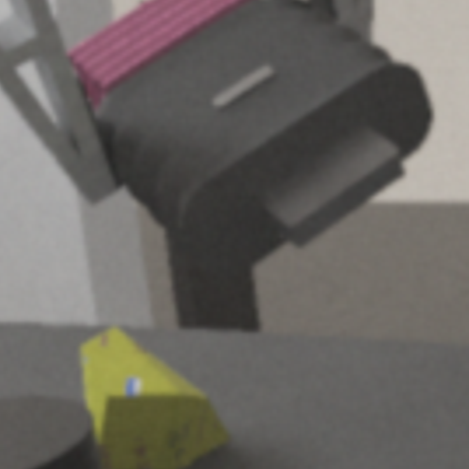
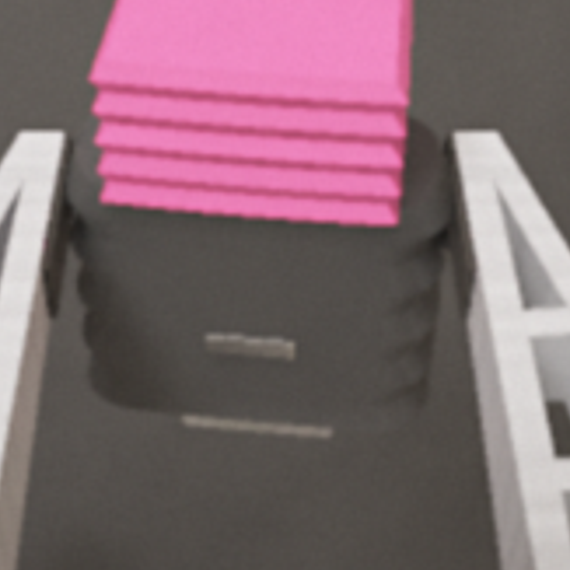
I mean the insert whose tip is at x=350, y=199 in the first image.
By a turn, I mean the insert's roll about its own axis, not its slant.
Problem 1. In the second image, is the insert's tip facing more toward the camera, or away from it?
away
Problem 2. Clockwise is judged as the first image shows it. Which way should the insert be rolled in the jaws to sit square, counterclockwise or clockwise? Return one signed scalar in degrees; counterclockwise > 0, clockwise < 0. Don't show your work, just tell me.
-7
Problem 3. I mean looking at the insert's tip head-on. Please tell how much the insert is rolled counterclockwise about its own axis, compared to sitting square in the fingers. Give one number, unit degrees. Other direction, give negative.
+7
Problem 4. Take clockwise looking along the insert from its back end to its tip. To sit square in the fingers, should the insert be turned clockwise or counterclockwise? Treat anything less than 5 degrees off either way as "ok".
counterclockwise
